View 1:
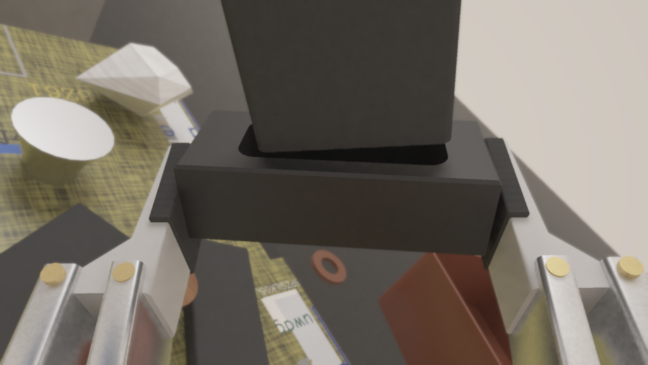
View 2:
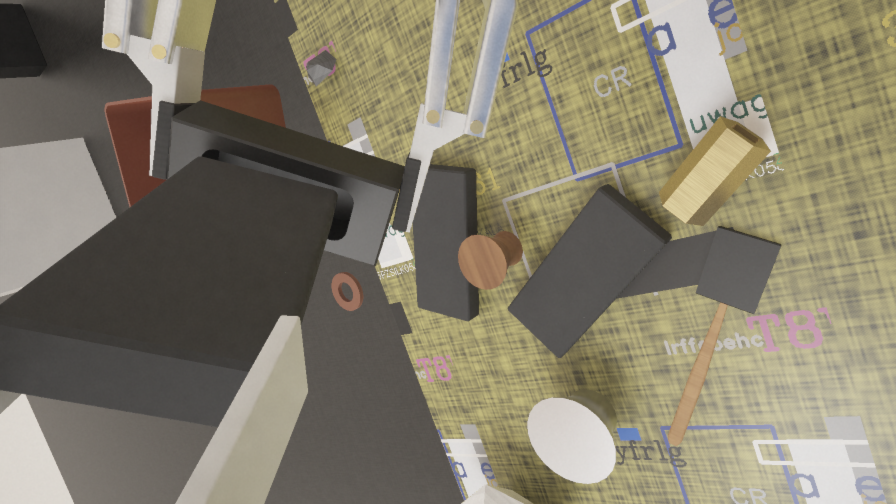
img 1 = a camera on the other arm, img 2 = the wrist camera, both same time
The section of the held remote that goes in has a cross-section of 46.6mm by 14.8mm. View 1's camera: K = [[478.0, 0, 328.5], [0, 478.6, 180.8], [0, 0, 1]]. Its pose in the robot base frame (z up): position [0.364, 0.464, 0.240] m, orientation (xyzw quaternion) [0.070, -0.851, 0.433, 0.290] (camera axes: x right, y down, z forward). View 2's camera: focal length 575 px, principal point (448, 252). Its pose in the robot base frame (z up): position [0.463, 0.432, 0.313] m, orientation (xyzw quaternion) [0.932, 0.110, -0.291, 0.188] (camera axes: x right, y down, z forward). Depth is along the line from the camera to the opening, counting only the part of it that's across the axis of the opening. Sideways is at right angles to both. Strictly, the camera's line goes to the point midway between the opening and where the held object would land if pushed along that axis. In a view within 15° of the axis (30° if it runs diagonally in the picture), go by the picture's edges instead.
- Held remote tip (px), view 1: (353, 133)
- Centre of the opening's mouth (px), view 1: (343, 140)
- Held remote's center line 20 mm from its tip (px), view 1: (346, 60)
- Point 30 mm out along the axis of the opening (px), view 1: (345, 22)
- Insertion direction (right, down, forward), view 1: [0.00, 0.84, 0.55]
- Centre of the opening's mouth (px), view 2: (275, 196)
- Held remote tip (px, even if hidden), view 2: (265, 193)
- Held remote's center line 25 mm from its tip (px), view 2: (247, 218)
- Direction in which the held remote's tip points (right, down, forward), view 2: [-0.08, -0.39, 0.92]
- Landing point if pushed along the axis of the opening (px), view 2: (268, 189)
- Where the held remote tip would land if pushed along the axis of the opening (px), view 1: (353, 144)
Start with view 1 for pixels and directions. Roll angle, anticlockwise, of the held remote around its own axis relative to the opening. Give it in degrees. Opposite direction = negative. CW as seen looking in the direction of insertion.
1.2
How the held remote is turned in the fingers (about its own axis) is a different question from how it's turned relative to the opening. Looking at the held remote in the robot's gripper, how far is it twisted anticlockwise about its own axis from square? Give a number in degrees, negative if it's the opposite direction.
-15.5
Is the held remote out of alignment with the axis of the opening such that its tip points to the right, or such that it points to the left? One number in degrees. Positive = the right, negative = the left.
5.9
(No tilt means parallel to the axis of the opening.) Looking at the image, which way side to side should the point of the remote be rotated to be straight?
Left
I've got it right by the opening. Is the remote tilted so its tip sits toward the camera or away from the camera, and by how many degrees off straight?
Tip away from the camera, 8.2°
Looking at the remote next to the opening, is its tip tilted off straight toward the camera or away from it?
Its tip is tilted off away from the camera.
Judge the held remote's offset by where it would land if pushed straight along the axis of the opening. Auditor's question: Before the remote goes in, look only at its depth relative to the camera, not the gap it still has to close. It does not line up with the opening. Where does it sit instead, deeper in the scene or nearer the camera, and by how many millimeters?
Nearer the camera, 2 mm
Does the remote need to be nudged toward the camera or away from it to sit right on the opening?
Away from it
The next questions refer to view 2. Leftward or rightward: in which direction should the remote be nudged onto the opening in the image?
Rightward
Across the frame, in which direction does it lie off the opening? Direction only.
left
